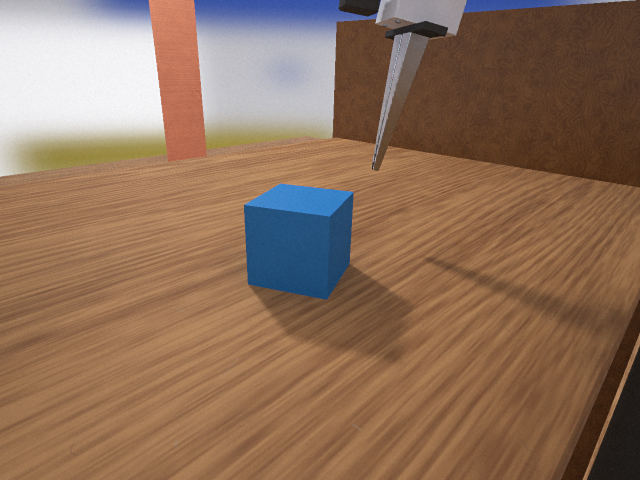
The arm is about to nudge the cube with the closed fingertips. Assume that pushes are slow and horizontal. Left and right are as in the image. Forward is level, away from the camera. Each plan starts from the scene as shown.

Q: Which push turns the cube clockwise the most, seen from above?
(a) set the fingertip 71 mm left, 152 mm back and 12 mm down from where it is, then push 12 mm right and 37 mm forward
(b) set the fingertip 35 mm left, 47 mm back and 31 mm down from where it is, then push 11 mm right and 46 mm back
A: (b)
